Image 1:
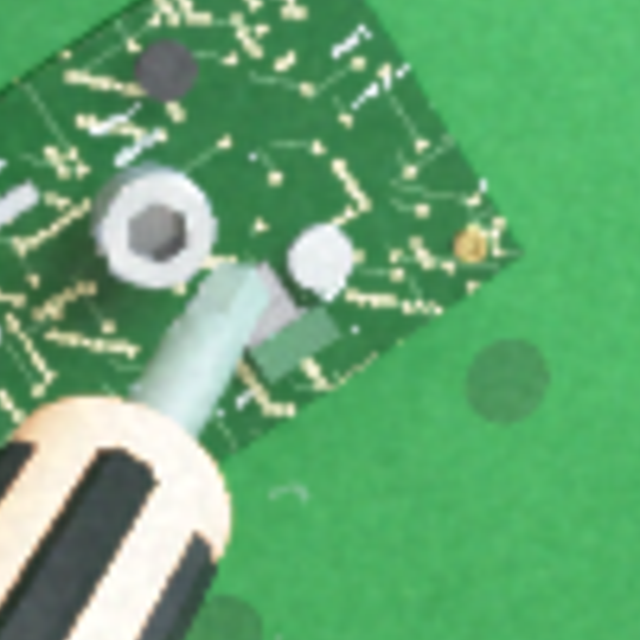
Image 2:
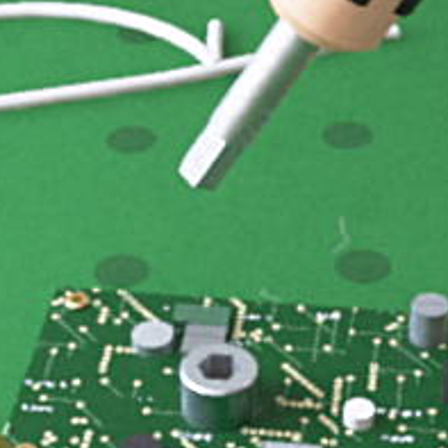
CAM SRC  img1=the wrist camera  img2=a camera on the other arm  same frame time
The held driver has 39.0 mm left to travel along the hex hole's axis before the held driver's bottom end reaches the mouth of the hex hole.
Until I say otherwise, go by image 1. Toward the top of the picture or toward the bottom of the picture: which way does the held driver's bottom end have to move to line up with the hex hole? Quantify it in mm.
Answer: down, 1 mm

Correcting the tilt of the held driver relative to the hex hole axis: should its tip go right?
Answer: no

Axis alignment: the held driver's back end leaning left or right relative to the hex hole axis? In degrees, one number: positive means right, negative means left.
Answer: -25

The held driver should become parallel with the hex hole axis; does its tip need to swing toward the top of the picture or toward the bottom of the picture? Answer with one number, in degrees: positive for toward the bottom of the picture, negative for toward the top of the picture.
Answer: 18

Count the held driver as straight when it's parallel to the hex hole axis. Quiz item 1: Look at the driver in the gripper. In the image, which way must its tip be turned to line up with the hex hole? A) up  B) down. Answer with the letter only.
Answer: B

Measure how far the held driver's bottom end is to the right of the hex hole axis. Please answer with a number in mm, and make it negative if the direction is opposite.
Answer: 2

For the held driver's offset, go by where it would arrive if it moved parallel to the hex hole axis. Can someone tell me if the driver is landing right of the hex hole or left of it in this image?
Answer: It's landing right of it.
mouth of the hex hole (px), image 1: (158, 233)
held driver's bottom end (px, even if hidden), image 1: (235, 289)
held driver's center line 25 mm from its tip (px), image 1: (155, 428)
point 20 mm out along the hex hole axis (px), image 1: (184, 266)
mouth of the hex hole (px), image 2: (218, 366)
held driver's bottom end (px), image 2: (197, 177)
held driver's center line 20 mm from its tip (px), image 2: (264, 83)
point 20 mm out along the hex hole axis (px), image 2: (216, 275)
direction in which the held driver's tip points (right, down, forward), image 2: [-0.50, 0.60, 0.63]
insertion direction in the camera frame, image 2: [0.03, 0.73, 0.68]
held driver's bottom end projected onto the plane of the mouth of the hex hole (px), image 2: (204, 365)
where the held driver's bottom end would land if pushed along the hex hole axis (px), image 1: (176, 221)

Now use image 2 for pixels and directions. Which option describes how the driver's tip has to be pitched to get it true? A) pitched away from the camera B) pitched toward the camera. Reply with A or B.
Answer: B
